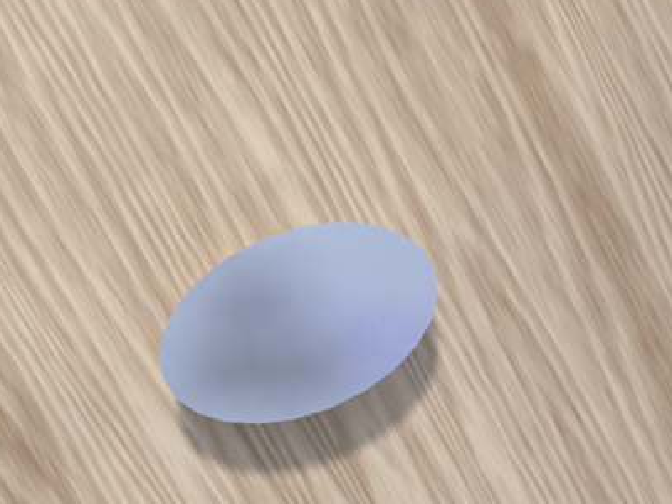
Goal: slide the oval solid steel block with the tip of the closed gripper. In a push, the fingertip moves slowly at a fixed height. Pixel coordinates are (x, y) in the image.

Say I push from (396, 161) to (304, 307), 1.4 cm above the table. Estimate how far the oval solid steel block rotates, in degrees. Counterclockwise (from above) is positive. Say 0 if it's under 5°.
0
